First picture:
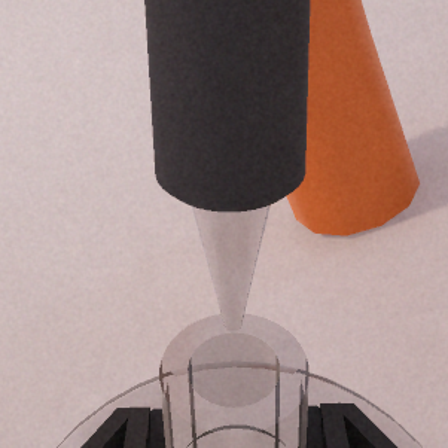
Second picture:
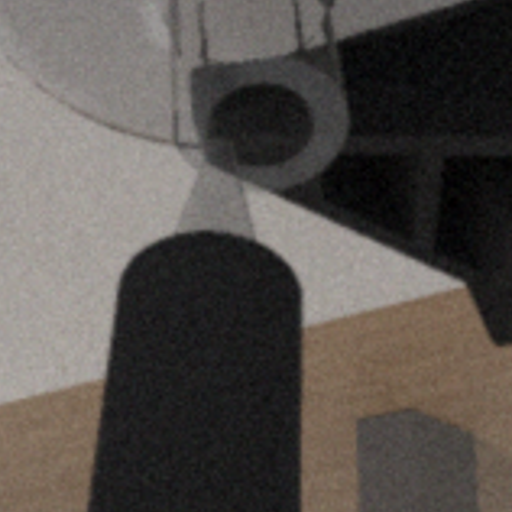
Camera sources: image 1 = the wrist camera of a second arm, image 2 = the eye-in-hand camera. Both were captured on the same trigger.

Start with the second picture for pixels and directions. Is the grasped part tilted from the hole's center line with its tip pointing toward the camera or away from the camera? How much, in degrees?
away, 1 deg

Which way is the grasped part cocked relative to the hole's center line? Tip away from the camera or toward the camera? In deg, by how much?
away, 1 deg

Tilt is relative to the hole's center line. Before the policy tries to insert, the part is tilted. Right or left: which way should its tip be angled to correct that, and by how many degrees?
Left, 5 degrees

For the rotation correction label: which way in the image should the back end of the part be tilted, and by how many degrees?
Right, 5°
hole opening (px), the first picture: (234, 368)
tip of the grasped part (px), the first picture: (232, 325)
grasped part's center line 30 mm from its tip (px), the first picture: (228, 49)
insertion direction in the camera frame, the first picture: [0.03, 0.89, 0.46]
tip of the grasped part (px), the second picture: (221, 145)
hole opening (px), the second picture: (260, 126)
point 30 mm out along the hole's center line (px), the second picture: (289, 392)
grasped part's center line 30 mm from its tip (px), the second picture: (201, 417)
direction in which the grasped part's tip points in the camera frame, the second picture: [0.07, -0.66, 0.75]
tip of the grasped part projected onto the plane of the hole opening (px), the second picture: (220, 128)
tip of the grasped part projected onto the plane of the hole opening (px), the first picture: (233, 341)

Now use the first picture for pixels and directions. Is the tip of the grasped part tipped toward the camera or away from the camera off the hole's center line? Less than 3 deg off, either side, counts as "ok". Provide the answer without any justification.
toward

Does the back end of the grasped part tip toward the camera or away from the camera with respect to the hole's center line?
away
